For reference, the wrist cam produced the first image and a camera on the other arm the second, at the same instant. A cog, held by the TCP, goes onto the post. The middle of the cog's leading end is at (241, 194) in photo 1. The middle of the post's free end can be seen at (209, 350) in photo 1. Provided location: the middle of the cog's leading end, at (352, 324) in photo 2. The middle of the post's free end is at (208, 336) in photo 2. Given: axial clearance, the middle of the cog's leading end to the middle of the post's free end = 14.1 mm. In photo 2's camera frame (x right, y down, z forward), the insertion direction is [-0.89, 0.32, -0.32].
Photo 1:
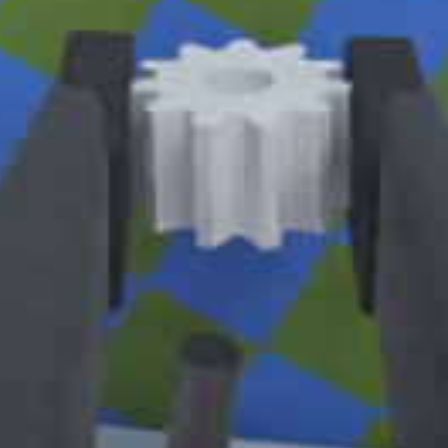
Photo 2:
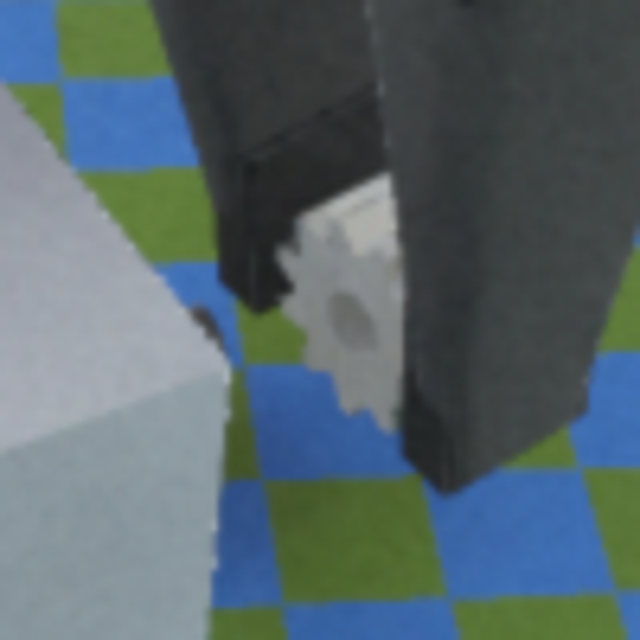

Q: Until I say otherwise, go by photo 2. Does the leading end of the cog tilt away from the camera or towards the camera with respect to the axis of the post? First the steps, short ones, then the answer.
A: Leading end at (352, 324)
10 mm back along its center line: (436, 281)
If it were straight, that would be at (445, 289)
The difference has a component of 5.0 px away from the camera
At about 5.31 px/mm, that's 5.0 / 5.31 = 0.9 mm
Its back end leans asin(0.9 / 10) = 5° that way, so its leading end points towards the camera
So: Towards
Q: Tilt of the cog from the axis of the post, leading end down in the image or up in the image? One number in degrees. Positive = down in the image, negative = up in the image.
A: 6
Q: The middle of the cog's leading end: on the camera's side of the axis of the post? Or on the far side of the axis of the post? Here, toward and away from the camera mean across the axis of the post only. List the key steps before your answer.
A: Photo 2: leading end at (352, 324), post at (208, 336)
Photo 1: leading end at (241, 194), post at (209, 350)
Let g be the gap along the axis, d the offset away from photo 2's camera, and s the offset downward in photo 2
s ≈ 3.4 mm
In photo 2 it looks 12.3 mm out along the axis: 0.92 g - 0.39 d = 12.3
In photo 1 it looks 13.9 mm out along the axis: 0.85 g + 0.37 d + 0.37 s = 13.9
Solving: g = 14.1 mm, d = 1.7 mm
So: Far side
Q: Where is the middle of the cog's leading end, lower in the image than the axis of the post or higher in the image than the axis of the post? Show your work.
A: Leading end at (352, 324), post at (208, 336)
Gap along the axis ≈ 14.1 mm
Pushed straight on, it lands at (215, 376)
Its miss has a component of 39.5 px down in the image
Scale that way ≈ 11.49 px/mm
Offset = 39.5 / 11.49 = 3.4 mm
So: Lower
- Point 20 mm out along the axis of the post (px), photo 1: (234, 151)
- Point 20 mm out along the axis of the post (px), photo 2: (402, 264)
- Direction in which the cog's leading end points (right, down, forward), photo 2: [-0.82, 0.39, -0.41]
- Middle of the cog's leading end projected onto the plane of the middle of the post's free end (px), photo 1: (224, 331)
